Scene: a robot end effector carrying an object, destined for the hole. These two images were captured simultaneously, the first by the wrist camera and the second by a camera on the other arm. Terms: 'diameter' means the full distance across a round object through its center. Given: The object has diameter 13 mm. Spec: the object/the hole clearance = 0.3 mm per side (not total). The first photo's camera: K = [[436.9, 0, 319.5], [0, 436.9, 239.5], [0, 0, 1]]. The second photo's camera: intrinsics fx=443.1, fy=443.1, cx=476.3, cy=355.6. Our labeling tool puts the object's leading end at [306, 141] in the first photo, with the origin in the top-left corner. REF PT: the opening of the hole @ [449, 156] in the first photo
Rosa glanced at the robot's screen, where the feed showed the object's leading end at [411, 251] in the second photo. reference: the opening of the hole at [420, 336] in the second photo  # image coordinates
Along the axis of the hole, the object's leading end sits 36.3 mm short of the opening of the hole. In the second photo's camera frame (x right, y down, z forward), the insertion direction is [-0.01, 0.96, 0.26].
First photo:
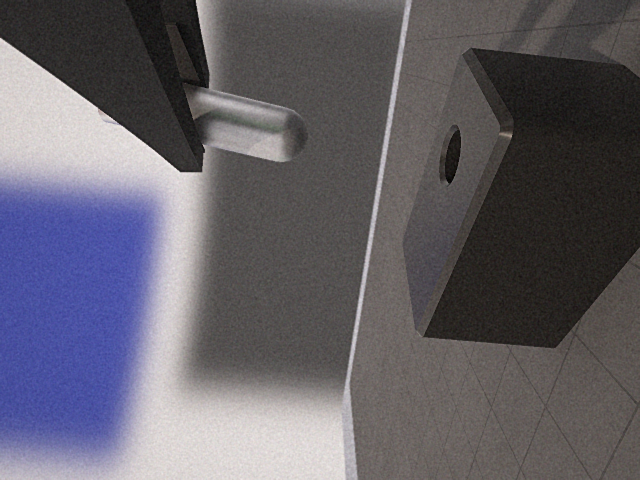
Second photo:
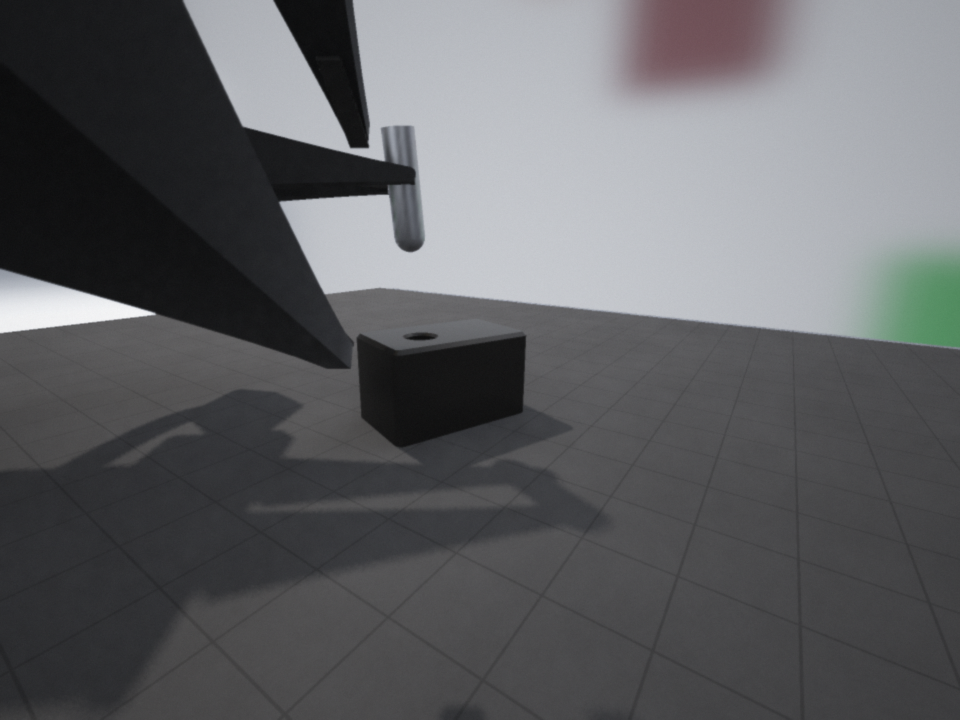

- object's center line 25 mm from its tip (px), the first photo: [204, 116]
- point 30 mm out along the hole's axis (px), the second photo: [419, 267]
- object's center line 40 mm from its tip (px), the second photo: [399, 148]
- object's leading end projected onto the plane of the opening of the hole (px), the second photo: [413, 335]
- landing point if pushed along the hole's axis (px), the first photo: [453, 155]
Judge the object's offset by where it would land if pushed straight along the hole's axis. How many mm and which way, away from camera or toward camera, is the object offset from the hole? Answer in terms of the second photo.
1.6 mm away from the camera.
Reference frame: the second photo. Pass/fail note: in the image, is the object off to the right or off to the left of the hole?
Off to the left
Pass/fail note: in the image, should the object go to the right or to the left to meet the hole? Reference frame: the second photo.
To the right
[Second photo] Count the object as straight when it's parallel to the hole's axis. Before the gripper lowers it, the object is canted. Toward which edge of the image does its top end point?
Left
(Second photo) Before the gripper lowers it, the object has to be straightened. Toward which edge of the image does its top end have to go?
Right
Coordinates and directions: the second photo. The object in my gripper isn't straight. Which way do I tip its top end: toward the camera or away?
Away from the camera.
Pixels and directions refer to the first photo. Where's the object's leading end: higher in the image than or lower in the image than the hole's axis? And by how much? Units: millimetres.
higher, 0.3 mm
